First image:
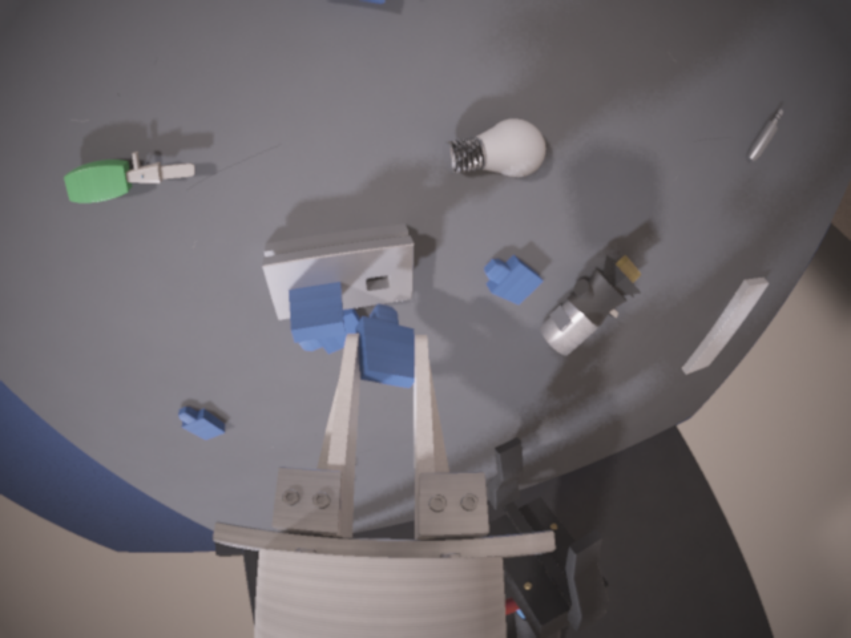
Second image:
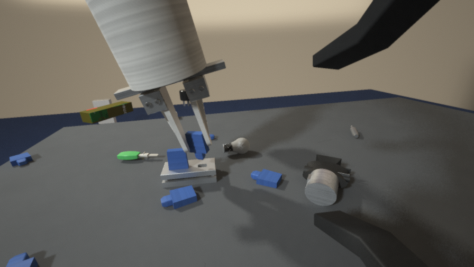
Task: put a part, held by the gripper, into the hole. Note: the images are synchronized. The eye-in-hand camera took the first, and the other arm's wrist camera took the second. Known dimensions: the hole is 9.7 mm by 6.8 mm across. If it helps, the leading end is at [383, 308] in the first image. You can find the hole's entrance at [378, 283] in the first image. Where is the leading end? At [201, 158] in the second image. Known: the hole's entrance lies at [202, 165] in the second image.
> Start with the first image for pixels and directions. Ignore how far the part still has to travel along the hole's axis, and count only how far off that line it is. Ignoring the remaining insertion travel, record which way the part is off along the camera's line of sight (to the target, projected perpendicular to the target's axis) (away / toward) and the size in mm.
Away, 4 mm

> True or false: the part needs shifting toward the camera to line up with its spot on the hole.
True

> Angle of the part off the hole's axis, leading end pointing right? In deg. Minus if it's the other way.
8

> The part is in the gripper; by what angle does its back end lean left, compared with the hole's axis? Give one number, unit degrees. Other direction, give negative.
8

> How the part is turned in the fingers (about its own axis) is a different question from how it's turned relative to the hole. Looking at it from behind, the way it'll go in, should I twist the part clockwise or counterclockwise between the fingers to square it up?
counterclockwise

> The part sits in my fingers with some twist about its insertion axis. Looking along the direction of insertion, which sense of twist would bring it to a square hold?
Counterclockwise

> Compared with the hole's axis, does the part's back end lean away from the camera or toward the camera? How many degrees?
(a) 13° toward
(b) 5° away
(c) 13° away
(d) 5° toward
b

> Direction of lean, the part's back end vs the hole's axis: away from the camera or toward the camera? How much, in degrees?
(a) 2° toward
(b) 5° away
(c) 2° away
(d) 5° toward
b

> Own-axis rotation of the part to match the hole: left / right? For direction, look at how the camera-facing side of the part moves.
Left

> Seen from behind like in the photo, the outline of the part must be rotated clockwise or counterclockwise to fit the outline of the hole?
counterclockwise
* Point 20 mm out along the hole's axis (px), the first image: [387, 318]
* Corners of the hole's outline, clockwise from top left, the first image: [365, 278], [390, 274], [390, 288], [366, 291]
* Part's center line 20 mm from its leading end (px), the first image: [387, 352]
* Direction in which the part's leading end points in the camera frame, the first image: [-0.12, -0.79, 0.60]
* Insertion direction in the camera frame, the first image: [-0.24, -0.71, 0.66]
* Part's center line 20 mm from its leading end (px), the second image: [196, 142]
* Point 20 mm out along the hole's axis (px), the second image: [200, 148]
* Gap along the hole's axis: 11 mm
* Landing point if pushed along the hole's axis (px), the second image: [202, 167]
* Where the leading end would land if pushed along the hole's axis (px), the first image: [378, 290]

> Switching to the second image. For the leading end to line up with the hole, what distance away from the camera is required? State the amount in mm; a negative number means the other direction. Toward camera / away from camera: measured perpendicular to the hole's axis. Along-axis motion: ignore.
4

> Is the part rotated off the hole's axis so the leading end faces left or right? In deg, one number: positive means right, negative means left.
7
